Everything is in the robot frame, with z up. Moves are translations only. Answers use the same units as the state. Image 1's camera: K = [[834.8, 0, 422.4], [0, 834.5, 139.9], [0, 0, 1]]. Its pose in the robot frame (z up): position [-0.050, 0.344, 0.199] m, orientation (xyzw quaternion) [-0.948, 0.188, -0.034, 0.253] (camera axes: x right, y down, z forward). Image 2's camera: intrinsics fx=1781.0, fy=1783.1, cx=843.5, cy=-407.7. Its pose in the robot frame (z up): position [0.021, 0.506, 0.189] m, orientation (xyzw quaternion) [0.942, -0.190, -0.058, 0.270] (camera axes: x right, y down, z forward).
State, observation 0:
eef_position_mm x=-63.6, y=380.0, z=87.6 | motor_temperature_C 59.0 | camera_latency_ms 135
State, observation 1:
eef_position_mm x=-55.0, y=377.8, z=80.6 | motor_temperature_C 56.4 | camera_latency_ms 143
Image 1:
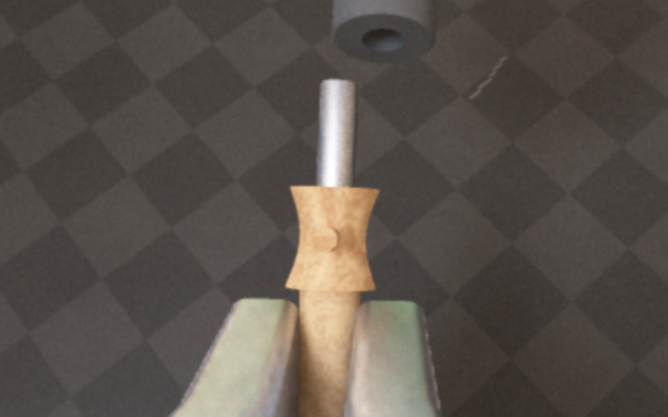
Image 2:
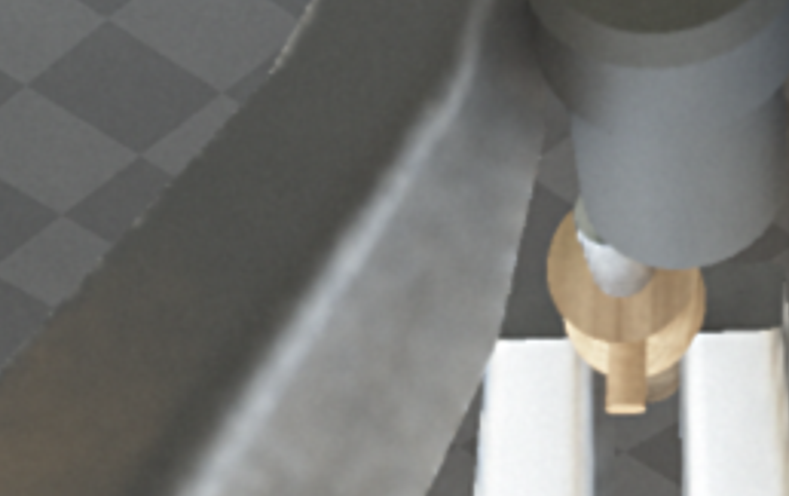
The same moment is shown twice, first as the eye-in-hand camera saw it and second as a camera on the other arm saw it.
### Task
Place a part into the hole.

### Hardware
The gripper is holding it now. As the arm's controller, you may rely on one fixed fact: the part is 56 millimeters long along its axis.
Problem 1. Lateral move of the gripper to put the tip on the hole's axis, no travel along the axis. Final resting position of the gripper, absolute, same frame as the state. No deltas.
x=-49.4, y=375.3, z=81.9
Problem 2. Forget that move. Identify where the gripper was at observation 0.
x=-63.6, y=380.0, z=87.6
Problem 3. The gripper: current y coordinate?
377.8
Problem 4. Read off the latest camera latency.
143 ms
